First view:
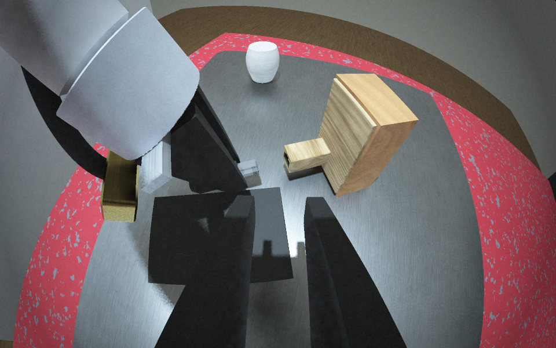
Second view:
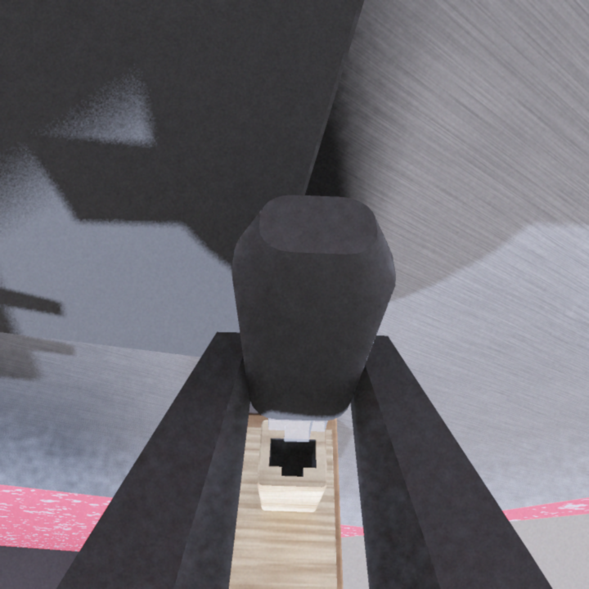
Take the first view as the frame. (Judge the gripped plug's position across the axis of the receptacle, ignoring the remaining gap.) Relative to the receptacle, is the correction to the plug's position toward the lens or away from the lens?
Toward the lens
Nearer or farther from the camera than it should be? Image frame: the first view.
farther
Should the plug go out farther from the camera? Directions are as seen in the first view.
No
